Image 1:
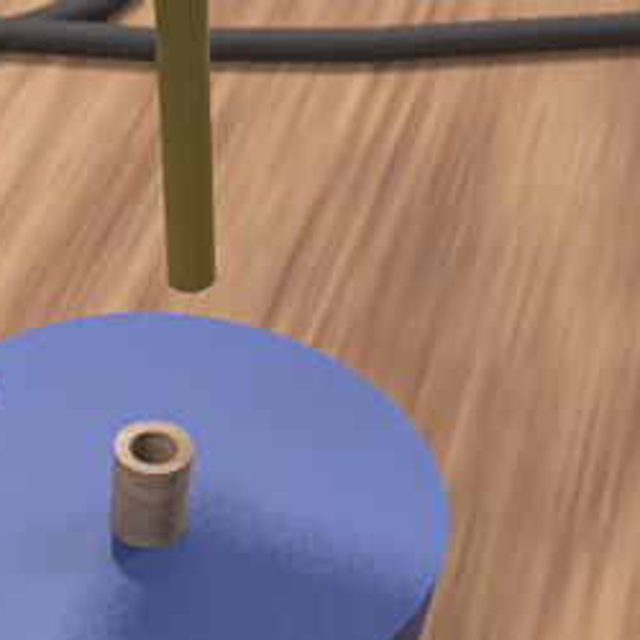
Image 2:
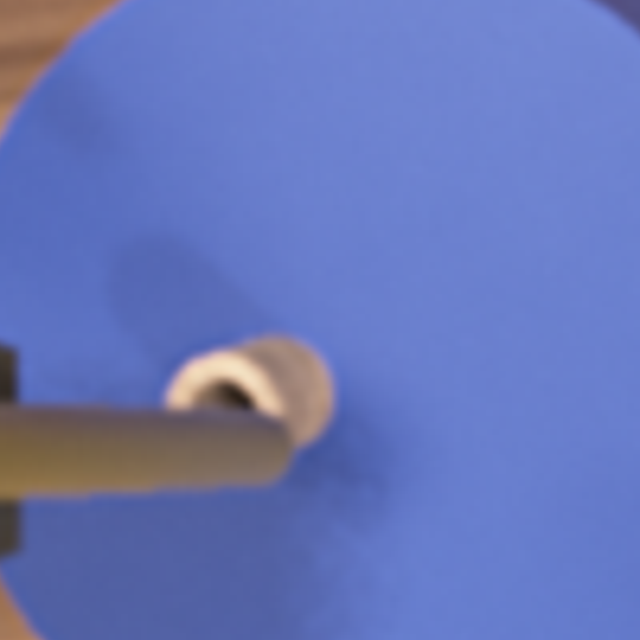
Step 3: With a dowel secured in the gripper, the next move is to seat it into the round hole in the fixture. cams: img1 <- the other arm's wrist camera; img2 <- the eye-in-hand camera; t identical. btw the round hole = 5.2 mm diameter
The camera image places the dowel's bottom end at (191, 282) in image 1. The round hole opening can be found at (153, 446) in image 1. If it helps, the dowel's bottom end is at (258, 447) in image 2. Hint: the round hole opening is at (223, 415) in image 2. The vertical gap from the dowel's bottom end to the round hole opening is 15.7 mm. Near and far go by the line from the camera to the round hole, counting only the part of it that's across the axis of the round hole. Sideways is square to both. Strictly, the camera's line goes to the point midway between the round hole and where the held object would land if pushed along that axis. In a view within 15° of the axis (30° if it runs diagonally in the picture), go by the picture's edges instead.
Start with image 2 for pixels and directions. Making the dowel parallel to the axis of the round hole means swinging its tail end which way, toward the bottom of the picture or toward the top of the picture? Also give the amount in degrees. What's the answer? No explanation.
7° down

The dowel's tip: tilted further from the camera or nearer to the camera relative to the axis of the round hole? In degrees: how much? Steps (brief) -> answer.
Tip at (258, 447)
30 mm back along its center line: (100, 449)
If it were straight, that would be at (72, 530)
The difference has a component of 54.6 px nearer to the camera
At about 16.27 px/mm, that's 54.6 / 16.27 = 3.4 mm
Its tail end leans asin(3.4 / 30) = 7° that way, so its tip points further from the camera
=> 7° further

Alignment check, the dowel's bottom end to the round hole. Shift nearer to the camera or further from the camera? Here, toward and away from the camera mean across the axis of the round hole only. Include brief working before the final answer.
Image 2: tip at (258, 447), round hole at (223, 415)
Image 1: tip at (191, 282), round hole at (153, 446)
Let g be the gap along the axis, d the offset away from image 2's camera, and s the offset downward in image 2
s ≈ 2.9 mm
In image 2 it looks -1.3 mm out along the axis: 0.38 g + 0.92 d - 0.02 s = -1.3
In image 1 it looks 17.0 mm out along the axis: 0.74 g - 0.67 d + 0.06 s = 17.0
Solving: g = 15.7 mm, d = -7.8 mm
=> Further

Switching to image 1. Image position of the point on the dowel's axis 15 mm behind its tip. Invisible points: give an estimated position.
(186, 146)

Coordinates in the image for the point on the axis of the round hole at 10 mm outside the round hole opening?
(161, 374)

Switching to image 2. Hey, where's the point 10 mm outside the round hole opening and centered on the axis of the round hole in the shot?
(170, 437)

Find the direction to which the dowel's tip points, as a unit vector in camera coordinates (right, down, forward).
[0.41, 0.02, 0.91]

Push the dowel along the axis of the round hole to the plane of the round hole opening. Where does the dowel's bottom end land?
(337, 412)

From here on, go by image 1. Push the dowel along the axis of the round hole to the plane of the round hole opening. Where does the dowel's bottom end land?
(178, 399)
